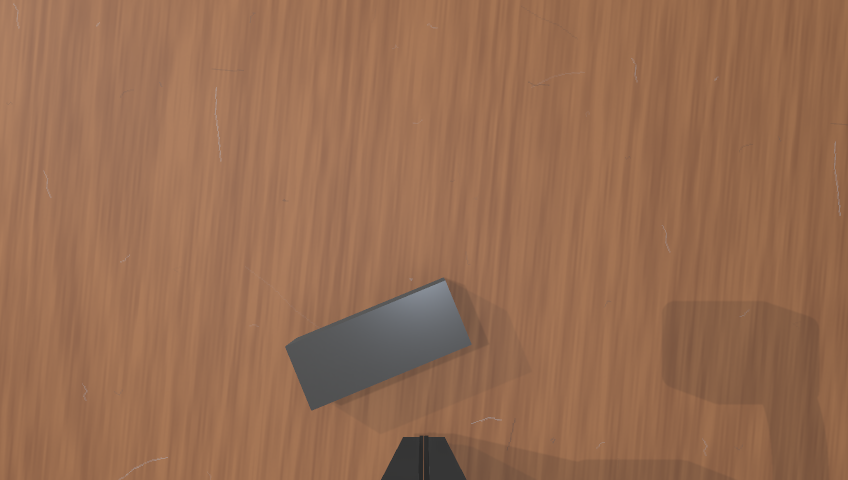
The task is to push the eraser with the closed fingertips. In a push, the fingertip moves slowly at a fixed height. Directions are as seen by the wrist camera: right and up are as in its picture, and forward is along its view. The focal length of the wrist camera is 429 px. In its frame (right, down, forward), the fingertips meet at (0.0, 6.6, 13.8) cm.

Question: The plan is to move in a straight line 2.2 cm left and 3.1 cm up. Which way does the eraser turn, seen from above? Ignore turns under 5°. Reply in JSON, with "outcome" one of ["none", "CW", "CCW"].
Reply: {"outcome": "CW"}

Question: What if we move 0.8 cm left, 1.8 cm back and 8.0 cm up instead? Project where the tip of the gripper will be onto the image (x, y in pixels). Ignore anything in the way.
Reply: (394, 188)
